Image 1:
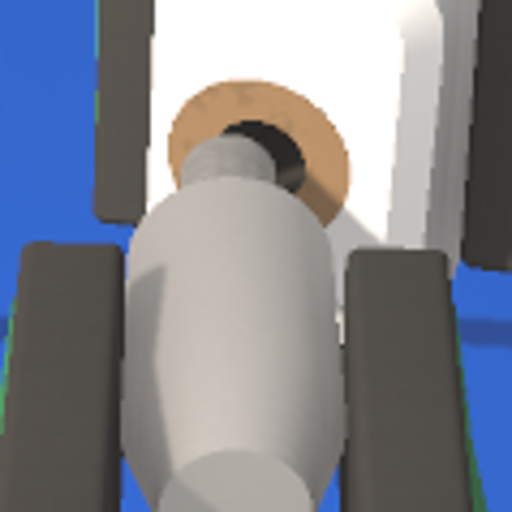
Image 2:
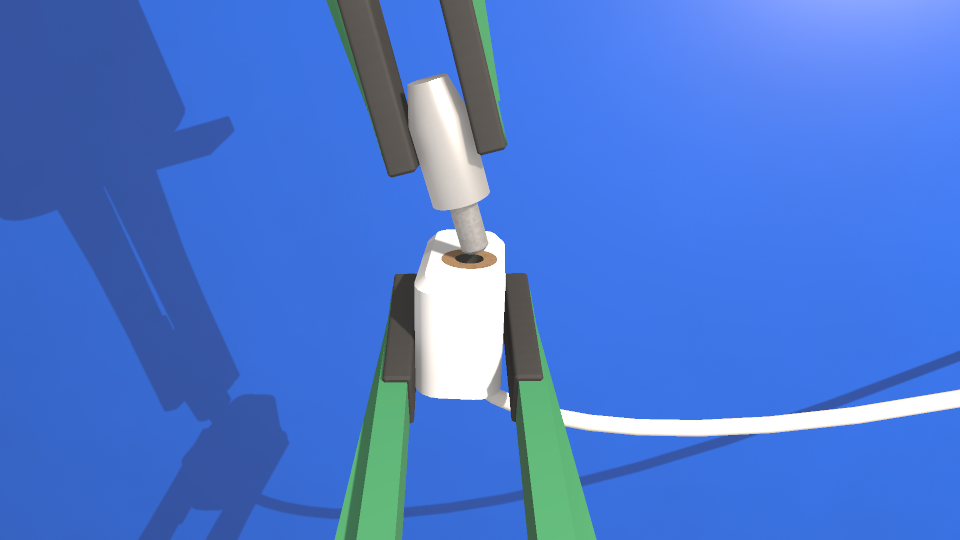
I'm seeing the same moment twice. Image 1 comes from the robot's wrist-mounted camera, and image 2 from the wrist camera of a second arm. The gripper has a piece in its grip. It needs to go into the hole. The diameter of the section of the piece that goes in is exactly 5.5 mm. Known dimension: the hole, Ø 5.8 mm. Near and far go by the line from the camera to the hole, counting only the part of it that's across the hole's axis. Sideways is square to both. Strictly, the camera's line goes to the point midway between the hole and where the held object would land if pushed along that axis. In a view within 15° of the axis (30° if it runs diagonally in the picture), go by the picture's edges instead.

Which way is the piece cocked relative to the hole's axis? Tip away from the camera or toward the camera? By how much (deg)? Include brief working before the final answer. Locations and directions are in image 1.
Tip at (228,169)
30 mm back along its center line: (234,467)
If it were straight, that would be at (61,471)
The difference has a component of 68.7 px toward the camera
At about 15.66 px/mm, that's 68.7 / 15.66 = 4.4 mm
Its tail end leans asin(4.4 / 30) = 8° that way, so its tip points away from the camera
=> 8° away
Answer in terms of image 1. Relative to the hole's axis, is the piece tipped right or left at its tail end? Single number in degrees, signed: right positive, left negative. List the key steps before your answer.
Tip at (228,169)
30 mm back along its center line: (234,467)
If it were straight, that would be at (61,471)
The difference has a component of 149.9 px right
At about 20.46 px/mm, that's 149.9 / 20.46 = 7.3 mm
Its tail end leans asin(7.3 / 30) = 14° that way, so its tip points left
=> +14
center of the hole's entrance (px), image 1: (258,163)
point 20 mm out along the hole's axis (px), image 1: (158,349)
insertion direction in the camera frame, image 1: [0.23, -0.51, 0.83]
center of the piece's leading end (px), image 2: (476,250)
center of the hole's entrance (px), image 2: (469,258)
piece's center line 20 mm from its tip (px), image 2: (448,153)
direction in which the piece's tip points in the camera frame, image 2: [0.25, 0.88, 0.39]
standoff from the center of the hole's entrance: 2.0 mm
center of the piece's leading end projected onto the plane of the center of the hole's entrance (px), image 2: (475,259)
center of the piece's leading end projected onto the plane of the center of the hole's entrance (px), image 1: (237,152)
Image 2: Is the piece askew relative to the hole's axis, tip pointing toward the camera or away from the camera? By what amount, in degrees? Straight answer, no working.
2° away
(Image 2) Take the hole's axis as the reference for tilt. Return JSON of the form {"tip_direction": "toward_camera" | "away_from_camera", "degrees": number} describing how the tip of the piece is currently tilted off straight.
{"tip_direction": "away_from_camera", "degrees": 2}
